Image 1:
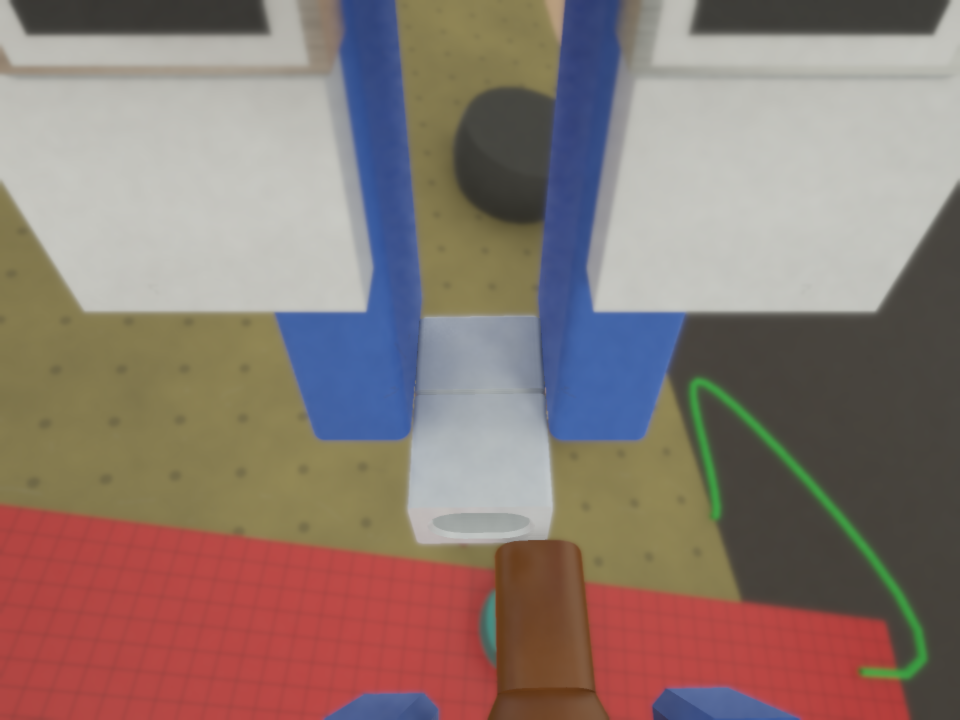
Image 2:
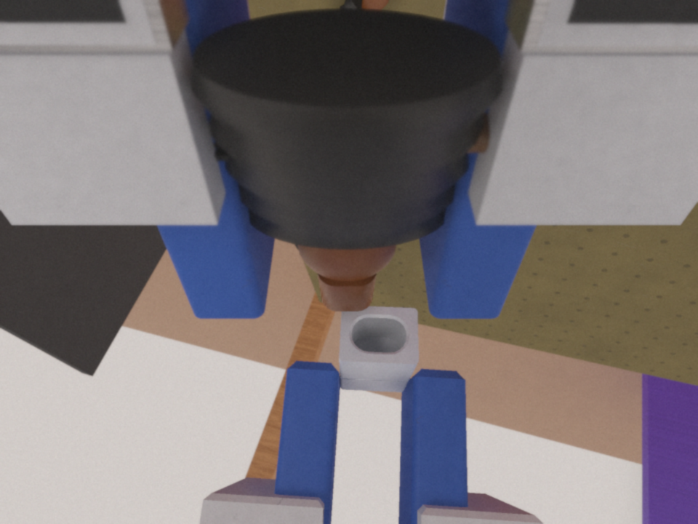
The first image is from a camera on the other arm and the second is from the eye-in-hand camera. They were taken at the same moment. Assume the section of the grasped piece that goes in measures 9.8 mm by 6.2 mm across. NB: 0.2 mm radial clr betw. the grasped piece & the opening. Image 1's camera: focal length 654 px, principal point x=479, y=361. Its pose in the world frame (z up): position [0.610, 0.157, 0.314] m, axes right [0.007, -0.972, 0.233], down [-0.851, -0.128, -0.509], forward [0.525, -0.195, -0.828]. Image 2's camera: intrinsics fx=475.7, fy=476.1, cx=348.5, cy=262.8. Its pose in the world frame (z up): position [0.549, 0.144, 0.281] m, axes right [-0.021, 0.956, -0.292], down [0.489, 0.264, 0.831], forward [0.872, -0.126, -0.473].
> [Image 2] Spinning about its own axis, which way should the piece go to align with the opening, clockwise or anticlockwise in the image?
It should go clockwise.
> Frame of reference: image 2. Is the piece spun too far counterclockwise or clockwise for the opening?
Counterclockwise
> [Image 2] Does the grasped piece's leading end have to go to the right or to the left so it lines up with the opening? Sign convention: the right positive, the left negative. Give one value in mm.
7
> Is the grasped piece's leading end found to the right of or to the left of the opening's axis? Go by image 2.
left
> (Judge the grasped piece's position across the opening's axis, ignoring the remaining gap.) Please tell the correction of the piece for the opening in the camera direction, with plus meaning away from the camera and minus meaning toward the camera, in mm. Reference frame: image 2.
-7 mm
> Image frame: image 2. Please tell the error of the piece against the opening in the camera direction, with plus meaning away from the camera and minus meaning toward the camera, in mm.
+7 mm
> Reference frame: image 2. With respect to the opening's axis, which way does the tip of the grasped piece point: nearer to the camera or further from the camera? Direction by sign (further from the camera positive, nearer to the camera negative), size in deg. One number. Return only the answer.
5
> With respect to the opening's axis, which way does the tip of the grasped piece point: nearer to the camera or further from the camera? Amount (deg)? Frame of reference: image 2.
further, 5°
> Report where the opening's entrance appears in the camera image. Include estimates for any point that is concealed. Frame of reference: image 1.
x=481, y=526
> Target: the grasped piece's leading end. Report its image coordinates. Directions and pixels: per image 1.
x=537, y=550
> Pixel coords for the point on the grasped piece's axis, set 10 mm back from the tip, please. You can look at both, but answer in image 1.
x=543, y=644
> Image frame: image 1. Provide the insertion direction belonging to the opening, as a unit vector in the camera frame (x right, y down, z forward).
[0.00, -0.83, 0.56]
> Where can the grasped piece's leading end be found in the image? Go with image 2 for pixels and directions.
x=347, y=296
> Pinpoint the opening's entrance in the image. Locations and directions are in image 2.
x=379, y=333
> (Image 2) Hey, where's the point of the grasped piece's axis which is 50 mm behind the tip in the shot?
x=347, y=130
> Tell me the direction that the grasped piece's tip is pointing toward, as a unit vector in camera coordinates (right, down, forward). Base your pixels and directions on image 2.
[0.00, 0.37, 0.93]
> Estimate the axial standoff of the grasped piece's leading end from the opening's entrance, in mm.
0 mm
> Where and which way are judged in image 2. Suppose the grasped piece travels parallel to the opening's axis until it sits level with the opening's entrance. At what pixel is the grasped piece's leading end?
x=347, y=297
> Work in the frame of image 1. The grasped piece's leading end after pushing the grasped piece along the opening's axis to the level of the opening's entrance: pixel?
x=537, y=547
